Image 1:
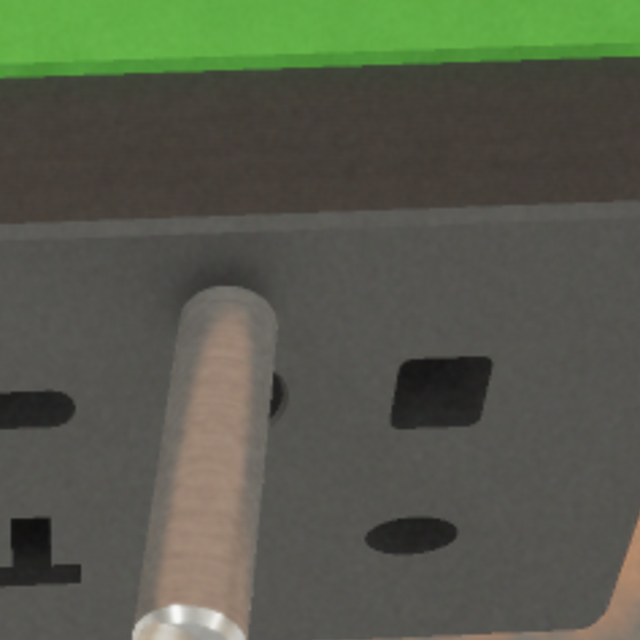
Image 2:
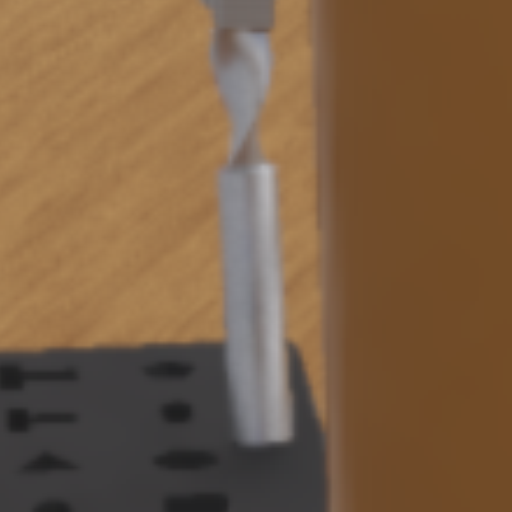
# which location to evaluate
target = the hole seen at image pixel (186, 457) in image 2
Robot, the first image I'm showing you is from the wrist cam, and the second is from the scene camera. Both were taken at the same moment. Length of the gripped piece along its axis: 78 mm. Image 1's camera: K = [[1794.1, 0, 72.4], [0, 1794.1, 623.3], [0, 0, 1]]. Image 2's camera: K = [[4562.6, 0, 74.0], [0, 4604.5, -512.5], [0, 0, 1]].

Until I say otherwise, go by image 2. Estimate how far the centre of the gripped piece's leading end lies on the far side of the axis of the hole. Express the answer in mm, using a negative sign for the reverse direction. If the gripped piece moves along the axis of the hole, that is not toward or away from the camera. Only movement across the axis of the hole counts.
2
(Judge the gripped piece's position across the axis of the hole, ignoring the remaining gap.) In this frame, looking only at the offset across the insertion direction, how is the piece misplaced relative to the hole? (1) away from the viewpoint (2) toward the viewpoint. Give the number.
1
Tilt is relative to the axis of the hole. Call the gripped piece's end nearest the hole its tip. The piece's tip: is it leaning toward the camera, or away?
toward
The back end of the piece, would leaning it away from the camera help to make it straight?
No
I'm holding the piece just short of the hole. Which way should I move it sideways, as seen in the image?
Left.
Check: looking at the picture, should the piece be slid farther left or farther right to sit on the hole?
Farther left
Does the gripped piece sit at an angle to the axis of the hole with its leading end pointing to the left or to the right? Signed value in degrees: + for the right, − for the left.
1.3
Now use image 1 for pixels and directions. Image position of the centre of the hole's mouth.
(234, 401)
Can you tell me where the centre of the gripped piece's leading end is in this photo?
(229, 318)
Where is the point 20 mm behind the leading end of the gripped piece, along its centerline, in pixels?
(207, 493)
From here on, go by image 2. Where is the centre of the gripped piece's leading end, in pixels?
(261, 445)
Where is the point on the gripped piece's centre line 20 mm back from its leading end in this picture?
(253, 285)
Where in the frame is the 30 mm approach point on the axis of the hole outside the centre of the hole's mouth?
(178, 226)
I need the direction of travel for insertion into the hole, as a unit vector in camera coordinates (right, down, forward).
[0.03, 0.99, 0.12]
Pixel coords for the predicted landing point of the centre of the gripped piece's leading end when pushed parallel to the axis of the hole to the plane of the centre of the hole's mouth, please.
(261, 450)
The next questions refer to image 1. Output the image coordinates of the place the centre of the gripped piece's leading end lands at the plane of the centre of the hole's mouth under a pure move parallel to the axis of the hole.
(228, 312)
